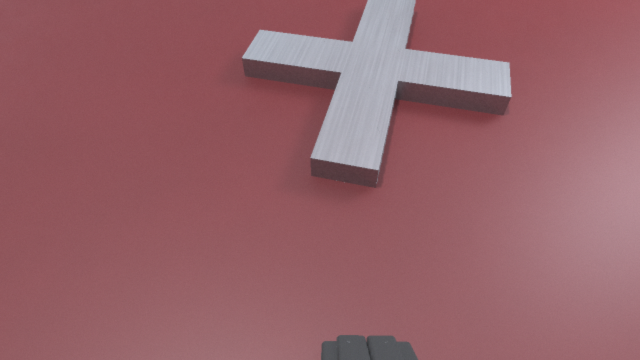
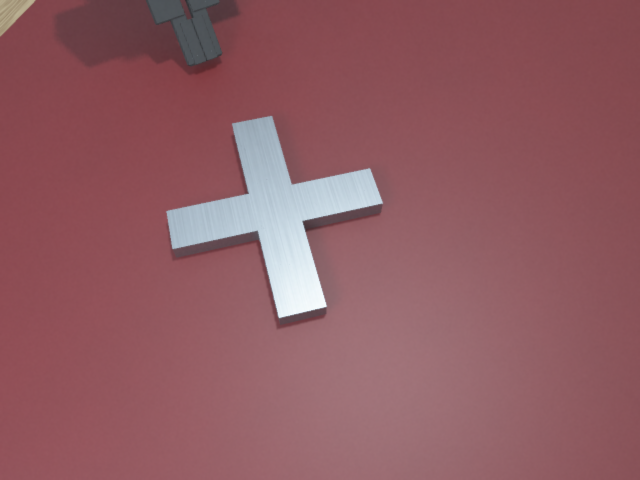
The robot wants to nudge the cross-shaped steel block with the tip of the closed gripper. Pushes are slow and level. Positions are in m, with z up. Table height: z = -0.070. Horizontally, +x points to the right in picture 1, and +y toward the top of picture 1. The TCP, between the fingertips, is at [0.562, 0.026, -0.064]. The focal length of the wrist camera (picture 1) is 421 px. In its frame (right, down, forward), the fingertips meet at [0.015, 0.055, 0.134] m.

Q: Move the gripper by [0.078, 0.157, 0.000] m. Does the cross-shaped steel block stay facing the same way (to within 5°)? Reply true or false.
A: false
